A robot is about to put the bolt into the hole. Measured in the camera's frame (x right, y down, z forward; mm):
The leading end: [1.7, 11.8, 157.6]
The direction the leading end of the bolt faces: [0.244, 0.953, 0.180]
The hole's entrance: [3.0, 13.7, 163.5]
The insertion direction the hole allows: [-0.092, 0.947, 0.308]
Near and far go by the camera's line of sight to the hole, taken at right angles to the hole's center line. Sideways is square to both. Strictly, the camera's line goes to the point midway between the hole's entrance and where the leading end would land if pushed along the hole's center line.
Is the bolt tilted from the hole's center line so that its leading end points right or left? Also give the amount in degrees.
20 degrees right
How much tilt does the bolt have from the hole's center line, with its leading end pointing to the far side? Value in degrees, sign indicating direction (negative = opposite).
-6
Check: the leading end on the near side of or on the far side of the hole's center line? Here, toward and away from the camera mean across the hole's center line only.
Near side
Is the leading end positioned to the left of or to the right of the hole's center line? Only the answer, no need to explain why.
Left
